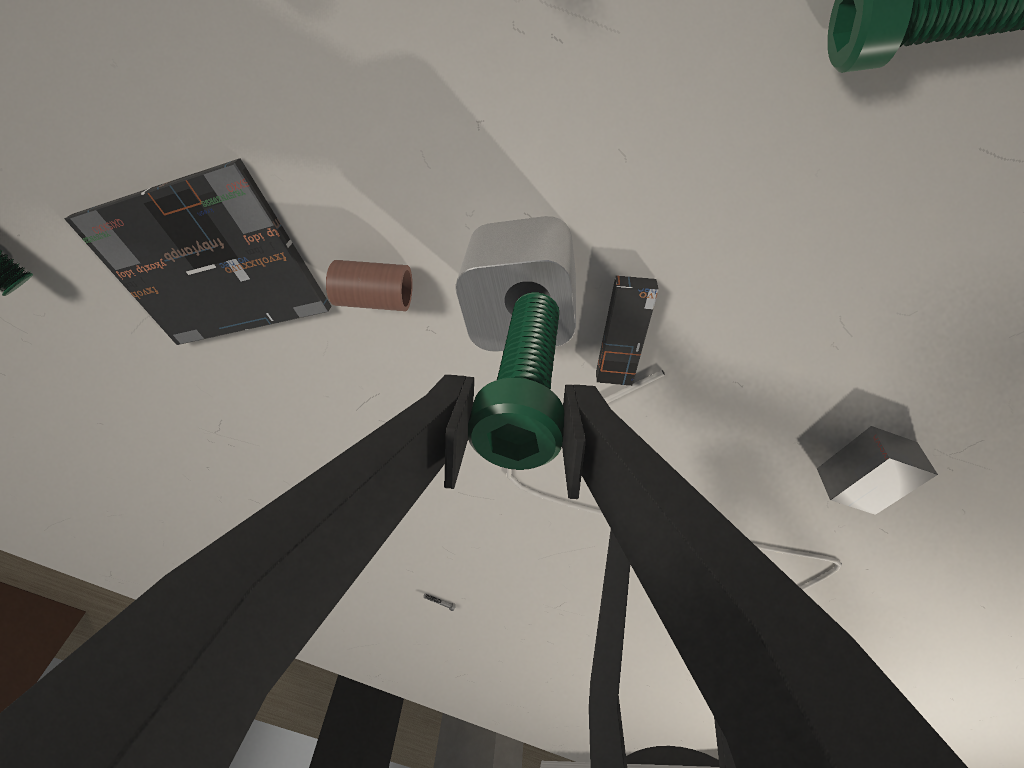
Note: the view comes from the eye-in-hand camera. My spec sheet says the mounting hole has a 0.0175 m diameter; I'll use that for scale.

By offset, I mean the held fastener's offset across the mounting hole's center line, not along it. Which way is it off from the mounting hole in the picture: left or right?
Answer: Right
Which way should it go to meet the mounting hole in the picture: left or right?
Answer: Left
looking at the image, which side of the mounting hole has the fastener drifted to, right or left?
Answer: right
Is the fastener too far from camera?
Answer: No
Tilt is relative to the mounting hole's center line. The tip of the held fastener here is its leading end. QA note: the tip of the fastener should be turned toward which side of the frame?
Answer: Left
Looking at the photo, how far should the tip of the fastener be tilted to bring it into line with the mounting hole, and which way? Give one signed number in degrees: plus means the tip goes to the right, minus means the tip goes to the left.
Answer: -2°
